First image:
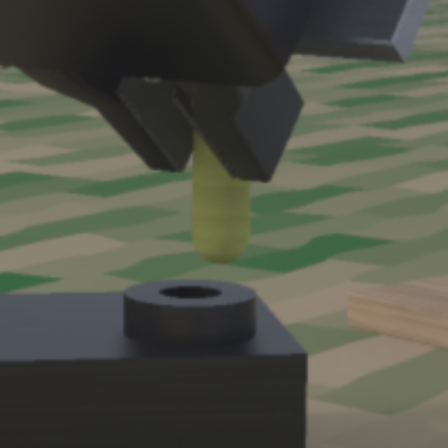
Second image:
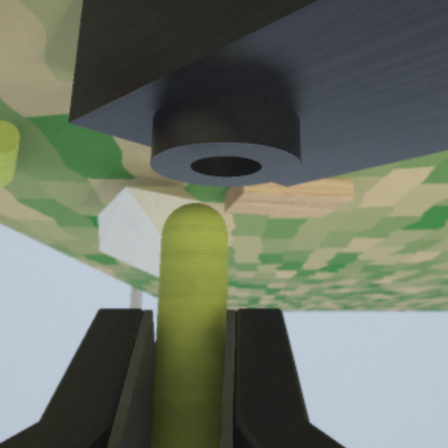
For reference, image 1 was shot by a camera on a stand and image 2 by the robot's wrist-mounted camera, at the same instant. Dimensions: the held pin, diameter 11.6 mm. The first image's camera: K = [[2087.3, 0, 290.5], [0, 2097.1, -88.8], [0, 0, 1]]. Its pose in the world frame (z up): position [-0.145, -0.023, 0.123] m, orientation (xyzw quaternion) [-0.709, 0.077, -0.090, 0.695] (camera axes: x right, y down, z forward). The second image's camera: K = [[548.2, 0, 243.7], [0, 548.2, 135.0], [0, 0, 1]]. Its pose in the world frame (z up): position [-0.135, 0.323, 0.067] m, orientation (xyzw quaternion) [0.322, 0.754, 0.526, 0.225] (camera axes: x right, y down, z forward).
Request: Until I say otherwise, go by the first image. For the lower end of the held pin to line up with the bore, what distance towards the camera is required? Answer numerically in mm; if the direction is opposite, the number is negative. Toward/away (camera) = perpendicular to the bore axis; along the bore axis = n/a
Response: -1.0
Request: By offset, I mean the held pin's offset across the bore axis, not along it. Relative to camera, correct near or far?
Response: Far
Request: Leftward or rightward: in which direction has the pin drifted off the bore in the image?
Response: Rightward
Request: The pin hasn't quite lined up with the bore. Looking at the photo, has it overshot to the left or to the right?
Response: It has overshot to the right.
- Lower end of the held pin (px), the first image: (220, 263)
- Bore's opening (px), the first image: (190, 292)
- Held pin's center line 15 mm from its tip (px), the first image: (221, 187)
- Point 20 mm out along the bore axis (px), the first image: (192, 191)
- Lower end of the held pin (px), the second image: (195, 204)
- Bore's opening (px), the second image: (226, 167)
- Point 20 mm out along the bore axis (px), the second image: (224, 284)
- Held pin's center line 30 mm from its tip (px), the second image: (190, 390)
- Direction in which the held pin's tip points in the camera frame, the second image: [0.00, -0.94, 0.35]
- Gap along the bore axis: 6.1 mm
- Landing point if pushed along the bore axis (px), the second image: (196, 171)
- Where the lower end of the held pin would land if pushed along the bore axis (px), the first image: (219, 293)
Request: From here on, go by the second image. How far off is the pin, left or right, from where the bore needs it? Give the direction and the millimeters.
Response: 5.2 mm left
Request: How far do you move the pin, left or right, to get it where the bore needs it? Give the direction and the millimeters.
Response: 5.2 mm right
